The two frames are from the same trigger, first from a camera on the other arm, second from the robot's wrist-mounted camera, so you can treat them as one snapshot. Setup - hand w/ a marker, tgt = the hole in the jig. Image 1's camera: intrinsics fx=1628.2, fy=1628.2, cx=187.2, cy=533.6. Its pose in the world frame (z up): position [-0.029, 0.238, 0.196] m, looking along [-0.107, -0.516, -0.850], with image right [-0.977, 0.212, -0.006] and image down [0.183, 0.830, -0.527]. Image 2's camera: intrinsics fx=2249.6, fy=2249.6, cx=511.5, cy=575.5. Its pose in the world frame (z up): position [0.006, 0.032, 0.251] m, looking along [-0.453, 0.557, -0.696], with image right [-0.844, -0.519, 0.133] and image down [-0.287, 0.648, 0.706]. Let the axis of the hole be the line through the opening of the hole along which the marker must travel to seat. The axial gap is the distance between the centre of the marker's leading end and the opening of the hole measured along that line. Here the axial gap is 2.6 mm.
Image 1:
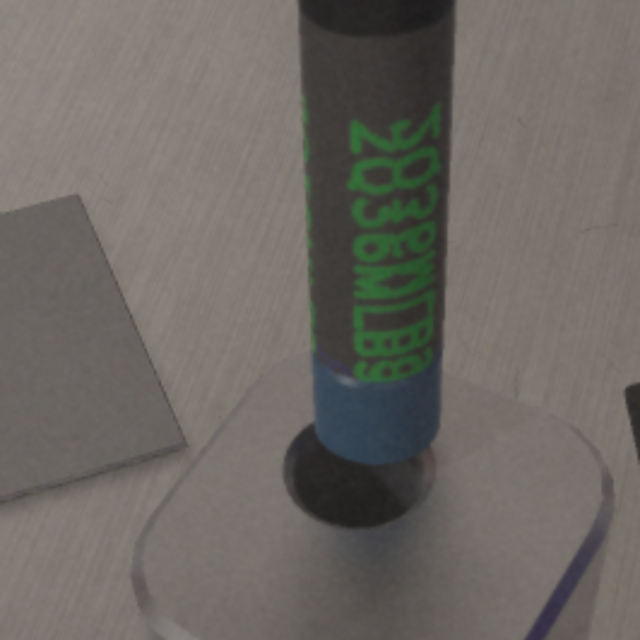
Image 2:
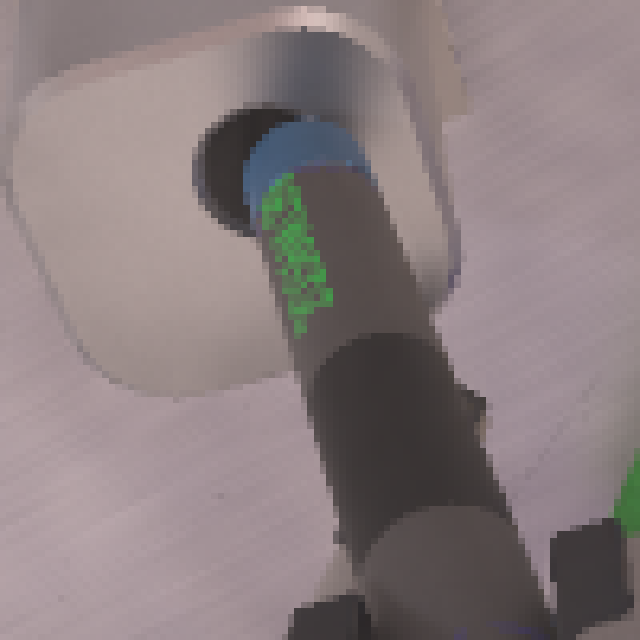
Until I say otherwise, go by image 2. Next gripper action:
Swing the marker's rear end 6 degrees left and 6 degrees to the far side, pivoting on its leading end. Shift the marker 4 mm left and 1 mm to the far side. Then slide it straight in.
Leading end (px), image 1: (377, 427)
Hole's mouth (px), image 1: (358, 468)
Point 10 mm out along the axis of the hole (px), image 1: (358, 407)
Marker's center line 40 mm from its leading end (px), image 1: (376, 89)
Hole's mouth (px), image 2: (268, 173)
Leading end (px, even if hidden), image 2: (305, 175)
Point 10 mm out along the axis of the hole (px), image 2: (271, 222)
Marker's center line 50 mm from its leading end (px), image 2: (385, 407)
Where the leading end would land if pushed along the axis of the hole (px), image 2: (304, 163)
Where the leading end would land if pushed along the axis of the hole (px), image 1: (377, 442)
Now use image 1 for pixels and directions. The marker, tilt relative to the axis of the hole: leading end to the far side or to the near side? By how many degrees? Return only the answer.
Near side, 8 degrees
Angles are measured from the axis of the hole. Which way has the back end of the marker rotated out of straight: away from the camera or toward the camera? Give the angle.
Away from the camera, 8°
